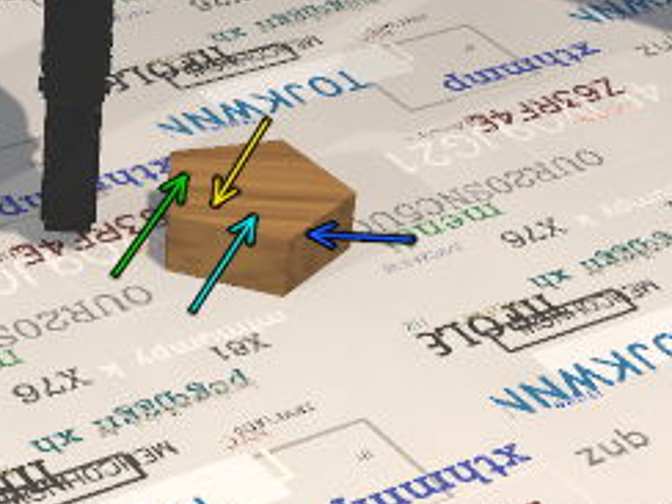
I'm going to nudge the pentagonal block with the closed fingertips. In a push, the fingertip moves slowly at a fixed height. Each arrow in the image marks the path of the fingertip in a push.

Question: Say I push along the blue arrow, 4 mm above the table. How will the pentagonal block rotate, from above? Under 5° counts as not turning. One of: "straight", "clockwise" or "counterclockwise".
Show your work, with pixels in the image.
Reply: The push goes from [412, 239] to [311, 234].
In the image, it goes mostly left.
The center of mass is at [250, 214]. Projected to the push's height, it's at [249, 230].
The push's line passes through the center of mass.
Pushing left, through the center of mass, slides it with almost no turn.
Answer: straight
